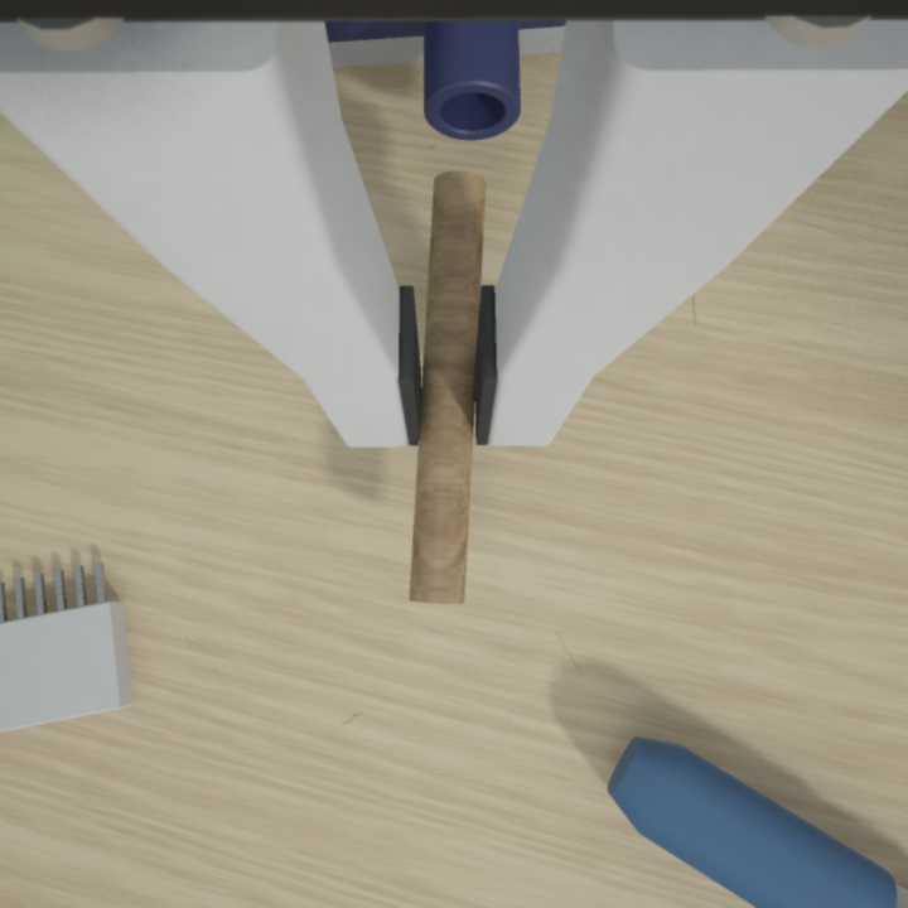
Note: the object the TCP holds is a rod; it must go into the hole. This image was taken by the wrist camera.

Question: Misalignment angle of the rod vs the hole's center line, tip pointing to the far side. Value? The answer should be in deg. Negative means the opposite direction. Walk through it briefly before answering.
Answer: If it were straight, the rod would be seen about 61° from end-on
It's seen about 65° from end-on
Its back end leans 65 - 61 = 4° to the far side, so its tip points to the near side
So: -4
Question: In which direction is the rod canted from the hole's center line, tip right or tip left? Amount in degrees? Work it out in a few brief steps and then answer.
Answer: Tip at (460, 182)
50 mm back along its center line: (441, 516)
If it were straight, that would be at (464, 515)
The difference has a component of 23.2 px left
At about 7.12 px/mm, that's 23.2 / 7.12 = 3.3 mm
Its back end leans asin(3.3 / 50) = 4° that way, so its tip points right
So: Right, 4°
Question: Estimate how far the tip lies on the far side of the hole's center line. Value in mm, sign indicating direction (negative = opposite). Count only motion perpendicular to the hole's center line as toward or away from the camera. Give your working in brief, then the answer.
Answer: Tip at (460, 182), hole at (472, 114)
Gap along the axis ≈ 10.4 mm
Pushed straight in, it lands at (459, 119)
Its miss has a component of 5.2 px to the far side
Scale that way ≈ 3.96 px/mm
Offset = 5.2 / 3.96 = 1.3 mm
So: 1.3
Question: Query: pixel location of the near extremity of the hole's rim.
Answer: (472, 94)
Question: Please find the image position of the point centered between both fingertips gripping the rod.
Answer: (448, 406)
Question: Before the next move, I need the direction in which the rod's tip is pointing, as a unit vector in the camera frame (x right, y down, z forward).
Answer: [0.05, -0.99, 0.11]
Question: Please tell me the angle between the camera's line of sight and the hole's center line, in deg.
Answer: 56°
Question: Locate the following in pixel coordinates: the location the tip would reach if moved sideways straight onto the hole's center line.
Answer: (473, 177)
